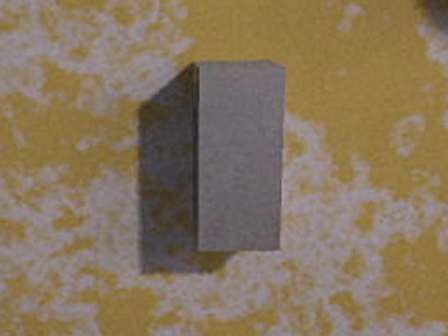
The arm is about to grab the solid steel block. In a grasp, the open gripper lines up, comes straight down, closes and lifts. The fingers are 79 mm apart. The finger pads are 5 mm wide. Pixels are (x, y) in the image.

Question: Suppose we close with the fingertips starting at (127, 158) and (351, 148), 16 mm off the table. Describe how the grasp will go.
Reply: It's held firmly, and lifts cleanly.
